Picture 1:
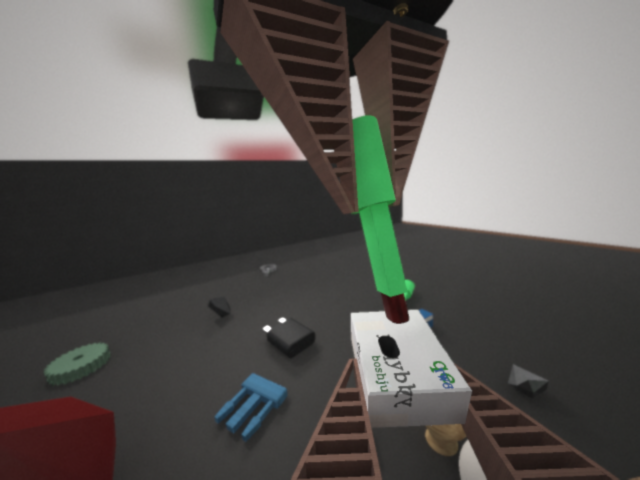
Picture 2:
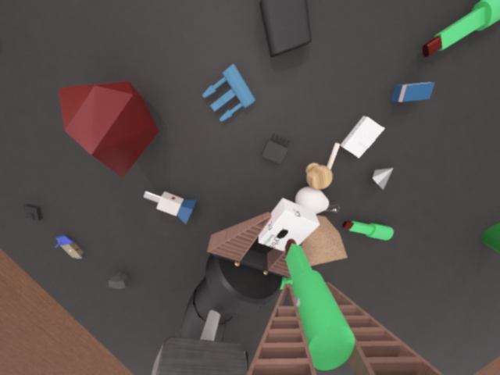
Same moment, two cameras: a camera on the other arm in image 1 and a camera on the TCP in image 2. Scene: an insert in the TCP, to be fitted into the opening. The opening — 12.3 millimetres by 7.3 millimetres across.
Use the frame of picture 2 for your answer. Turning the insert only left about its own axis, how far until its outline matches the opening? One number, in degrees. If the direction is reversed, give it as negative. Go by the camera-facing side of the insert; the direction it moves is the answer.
-9.6

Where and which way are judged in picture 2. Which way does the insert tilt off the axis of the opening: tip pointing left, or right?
Left

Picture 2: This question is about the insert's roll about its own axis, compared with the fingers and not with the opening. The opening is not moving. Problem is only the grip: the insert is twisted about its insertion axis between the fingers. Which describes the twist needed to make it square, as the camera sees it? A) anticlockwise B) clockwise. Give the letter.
A

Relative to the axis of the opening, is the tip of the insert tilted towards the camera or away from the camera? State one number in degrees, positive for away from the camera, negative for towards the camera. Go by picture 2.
21.2
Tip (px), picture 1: [397, 318]
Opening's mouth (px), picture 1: [388, 346]
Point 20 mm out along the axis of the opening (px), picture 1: [390, 303]
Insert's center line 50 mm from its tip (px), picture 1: [369, 196]
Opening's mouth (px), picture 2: [282, 234]
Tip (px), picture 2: [289, 244]
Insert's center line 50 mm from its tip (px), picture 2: [309, 294]
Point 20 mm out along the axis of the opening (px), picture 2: [286, 254]
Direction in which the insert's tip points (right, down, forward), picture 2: [0.01, -0.22, 0.98]
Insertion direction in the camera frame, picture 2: [0.01, -0.56, 0.83]
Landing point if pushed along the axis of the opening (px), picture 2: [287, 233]
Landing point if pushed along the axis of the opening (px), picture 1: [396, 341]

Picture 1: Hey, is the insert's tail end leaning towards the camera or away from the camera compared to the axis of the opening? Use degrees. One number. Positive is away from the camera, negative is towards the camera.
15.7
